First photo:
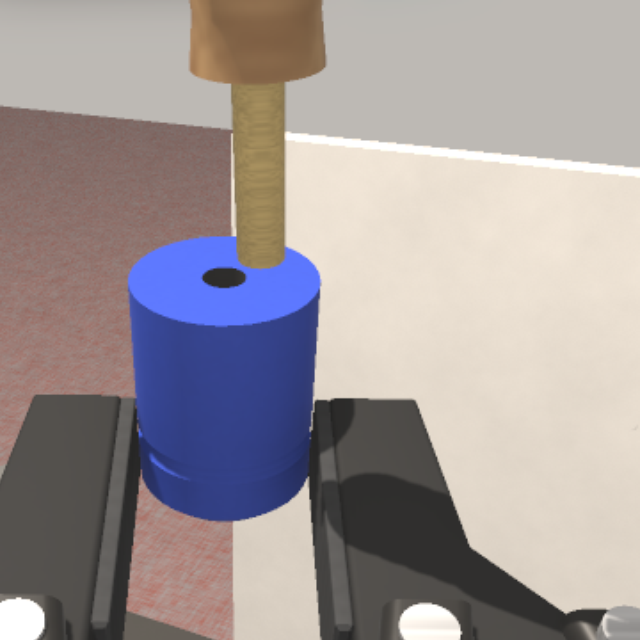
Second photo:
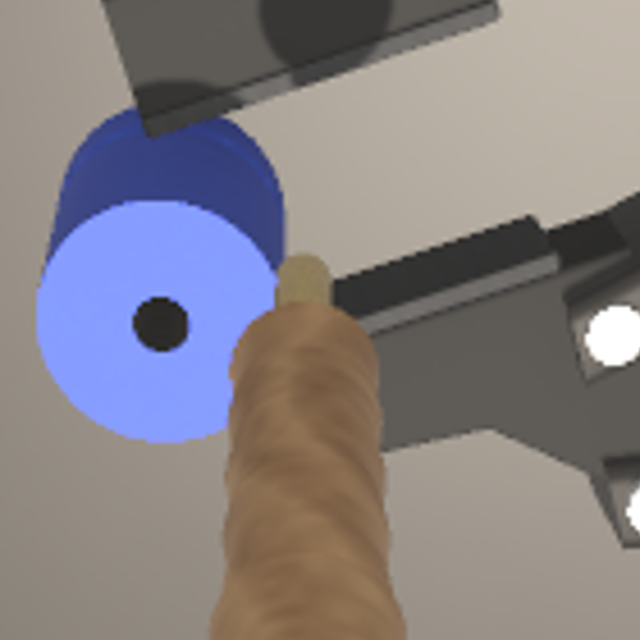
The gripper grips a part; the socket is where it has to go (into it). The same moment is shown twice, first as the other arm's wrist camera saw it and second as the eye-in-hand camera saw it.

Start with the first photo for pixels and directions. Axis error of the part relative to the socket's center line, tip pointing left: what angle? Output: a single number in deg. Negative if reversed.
-2

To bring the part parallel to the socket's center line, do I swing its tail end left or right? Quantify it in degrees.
2° right

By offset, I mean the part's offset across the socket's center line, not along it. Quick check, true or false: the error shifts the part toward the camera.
True

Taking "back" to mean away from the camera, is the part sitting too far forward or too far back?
too far forward

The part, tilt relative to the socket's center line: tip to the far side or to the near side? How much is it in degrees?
1° to the near side
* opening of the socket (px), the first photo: (224, 277)
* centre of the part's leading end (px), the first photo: (261, 258)
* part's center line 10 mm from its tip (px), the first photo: (258, 130)
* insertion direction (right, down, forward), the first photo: [0.00, 0.81, 0.59]
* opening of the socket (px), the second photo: (161, 324)
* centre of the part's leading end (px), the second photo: (303, 279)
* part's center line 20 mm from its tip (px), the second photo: (304, 412)
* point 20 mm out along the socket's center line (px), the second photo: (149, 442)
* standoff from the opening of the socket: 0.8 cm
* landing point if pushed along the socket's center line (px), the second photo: (302, 239)
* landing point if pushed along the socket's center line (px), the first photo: (259, 341)

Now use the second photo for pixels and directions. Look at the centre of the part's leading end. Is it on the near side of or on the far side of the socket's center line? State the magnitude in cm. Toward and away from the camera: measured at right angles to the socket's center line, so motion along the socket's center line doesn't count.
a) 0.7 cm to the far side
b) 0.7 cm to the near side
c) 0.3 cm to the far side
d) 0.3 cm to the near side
b

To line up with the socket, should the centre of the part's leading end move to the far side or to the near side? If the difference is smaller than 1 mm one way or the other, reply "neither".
far side
